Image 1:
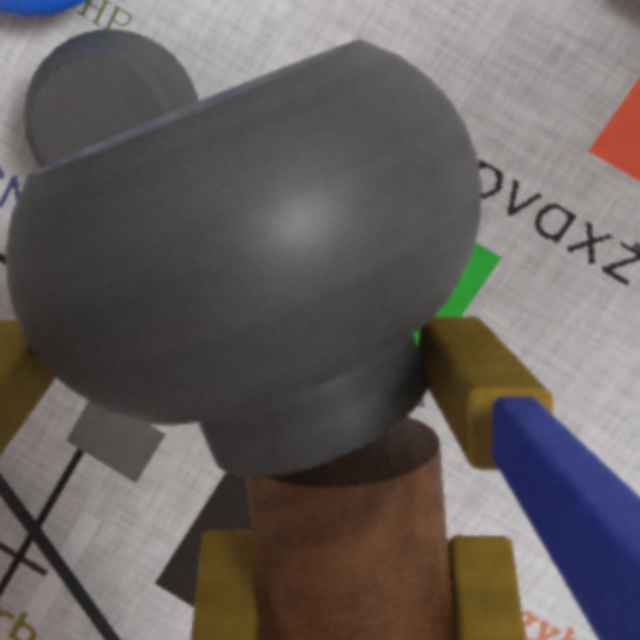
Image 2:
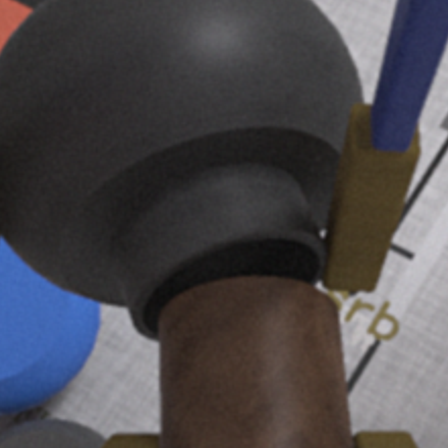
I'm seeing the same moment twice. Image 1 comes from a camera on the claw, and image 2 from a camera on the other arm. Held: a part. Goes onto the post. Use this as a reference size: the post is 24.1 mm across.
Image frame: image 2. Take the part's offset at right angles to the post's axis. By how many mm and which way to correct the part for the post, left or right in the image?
2 mm right
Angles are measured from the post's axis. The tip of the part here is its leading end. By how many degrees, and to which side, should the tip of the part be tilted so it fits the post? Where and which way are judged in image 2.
16.4° to the left
